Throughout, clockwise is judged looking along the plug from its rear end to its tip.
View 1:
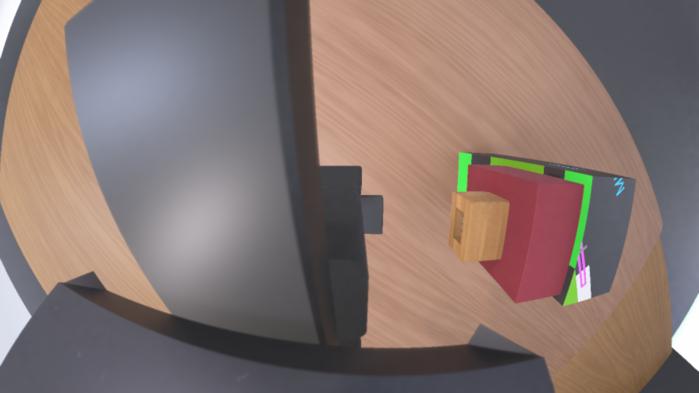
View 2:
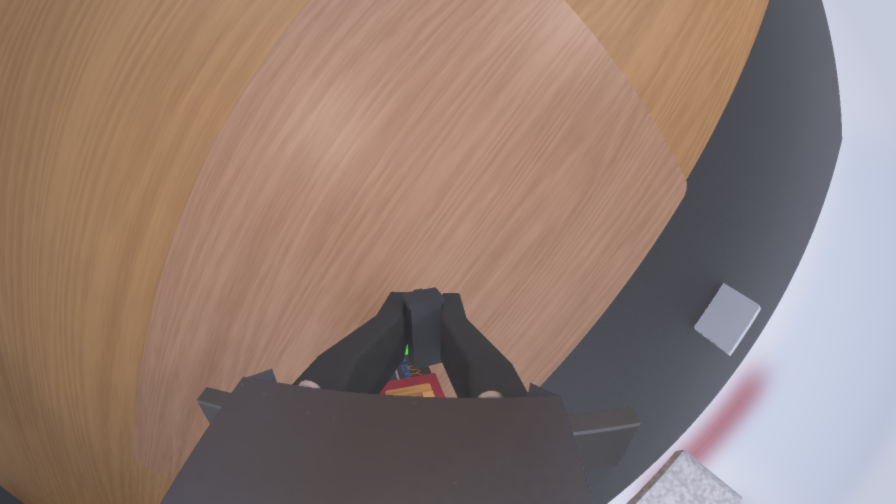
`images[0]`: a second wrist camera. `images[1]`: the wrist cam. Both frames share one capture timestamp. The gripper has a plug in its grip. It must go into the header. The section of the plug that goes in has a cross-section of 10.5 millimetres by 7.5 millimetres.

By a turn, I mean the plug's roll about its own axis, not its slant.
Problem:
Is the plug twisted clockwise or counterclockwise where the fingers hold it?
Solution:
Counterclockwise
